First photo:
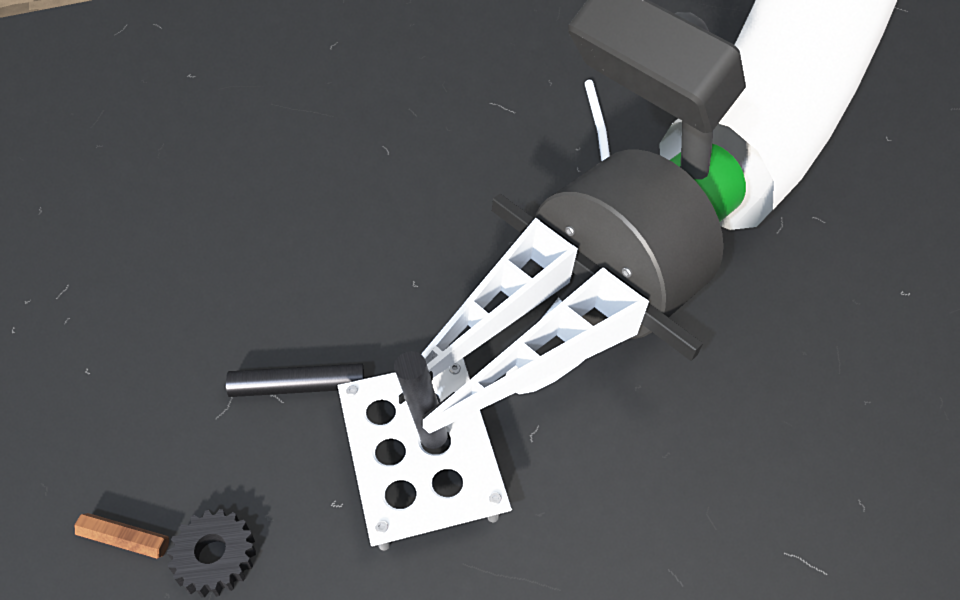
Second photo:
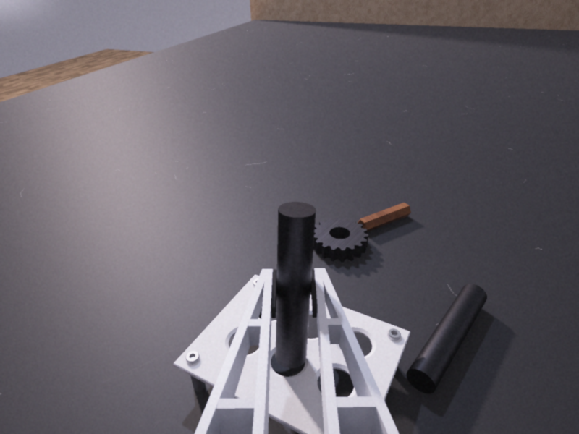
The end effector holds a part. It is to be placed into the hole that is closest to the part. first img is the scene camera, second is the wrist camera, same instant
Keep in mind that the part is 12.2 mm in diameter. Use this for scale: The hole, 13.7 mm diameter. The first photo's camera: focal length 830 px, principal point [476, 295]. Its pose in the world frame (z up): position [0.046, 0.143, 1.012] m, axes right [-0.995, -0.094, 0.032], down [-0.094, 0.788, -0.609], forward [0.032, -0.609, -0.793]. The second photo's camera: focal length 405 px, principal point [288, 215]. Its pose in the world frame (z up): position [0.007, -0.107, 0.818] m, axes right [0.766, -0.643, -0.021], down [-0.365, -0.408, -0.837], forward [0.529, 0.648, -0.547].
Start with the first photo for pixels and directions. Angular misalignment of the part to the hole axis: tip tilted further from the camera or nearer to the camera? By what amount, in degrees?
Further, 3.1 degrees
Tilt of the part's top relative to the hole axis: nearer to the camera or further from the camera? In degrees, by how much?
Nearer, 3.1 degrees
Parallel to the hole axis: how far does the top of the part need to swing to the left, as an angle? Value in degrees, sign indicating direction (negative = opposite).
-7.6
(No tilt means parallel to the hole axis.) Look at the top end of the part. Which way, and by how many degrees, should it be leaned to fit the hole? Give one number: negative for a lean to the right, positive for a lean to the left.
-7.6°
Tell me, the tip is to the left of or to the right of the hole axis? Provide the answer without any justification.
Left
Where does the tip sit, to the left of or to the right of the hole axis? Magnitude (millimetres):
Left, 1.0 mm
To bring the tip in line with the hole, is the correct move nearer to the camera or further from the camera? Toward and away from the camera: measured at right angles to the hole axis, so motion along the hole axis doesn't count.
Nearer
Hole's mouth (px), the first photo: [436, 439]
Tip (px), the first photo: [433, 435]
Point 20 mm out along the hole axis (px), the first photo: [435, 417]
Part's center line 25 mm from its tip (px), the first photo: [425, 410]
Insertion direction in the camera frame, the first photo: [-0.03, 0.61, 0.79]
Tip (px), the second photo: [290, 356]
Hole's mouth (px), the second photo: [287, 359]
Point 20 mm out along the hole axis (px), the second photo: [286, 324]
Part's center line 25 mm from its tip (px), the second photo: [293, 304]
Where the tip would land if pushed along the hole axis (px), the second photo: [291, 359]
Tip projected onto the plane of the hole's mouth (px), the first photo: [433, 438]
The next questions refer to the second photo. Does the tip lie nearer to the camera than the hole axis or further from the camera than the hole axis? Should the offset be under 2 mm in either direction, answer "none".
none
